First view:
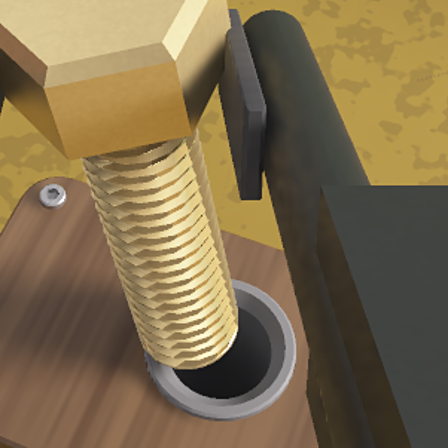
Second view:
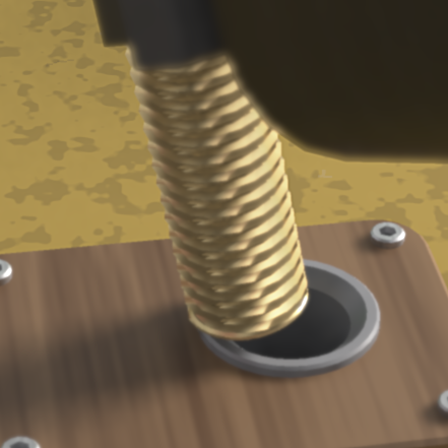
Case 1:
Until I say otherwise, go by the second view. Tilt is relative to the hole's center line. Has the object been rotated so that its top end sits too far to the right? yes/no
no

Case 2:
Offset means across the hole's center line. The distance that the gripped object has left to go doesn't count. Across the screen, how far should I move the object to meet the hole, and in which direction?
5.1 mm to the right

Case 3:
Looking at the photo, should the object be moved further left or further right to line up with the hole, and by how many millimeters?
Further right, 5.1 mm

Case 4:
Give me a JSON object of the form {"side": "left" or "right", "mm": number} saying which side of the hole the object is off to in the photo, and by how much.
{"side": "left", "mm": 5.1}

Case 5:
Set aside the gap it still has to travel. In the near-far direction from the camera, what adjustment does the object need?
Move it farther from the camera.

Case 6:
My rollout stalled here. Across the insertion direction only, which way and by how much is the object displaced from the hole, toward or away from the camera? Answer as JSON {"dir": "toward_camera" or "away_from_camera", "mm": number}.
{"dir": "toward_camera", "mm": 0.9}
